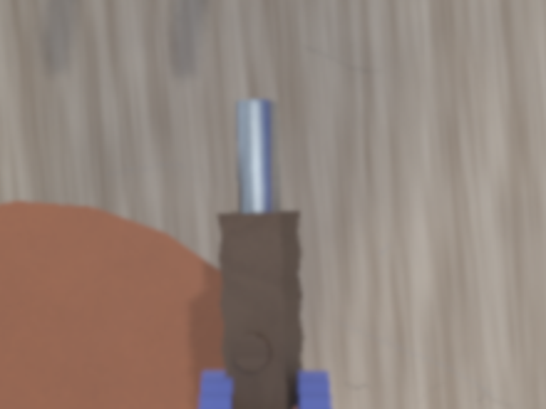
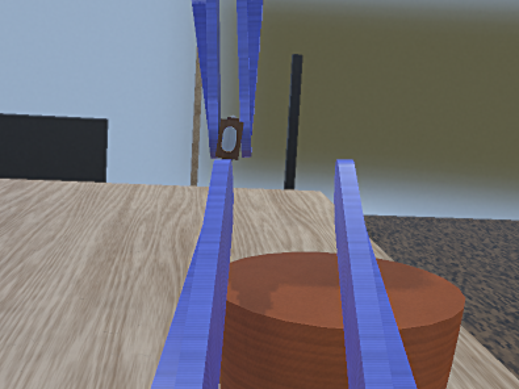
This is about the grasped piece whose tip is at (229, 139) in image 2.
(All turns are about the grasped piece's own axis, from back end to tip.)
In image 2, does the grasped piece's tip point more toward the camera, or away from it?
Toward
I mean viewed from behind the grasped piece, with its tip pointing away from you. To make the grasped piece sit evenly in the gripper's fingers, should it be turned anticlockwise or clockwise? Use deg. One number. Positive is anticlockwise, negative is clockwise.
-11
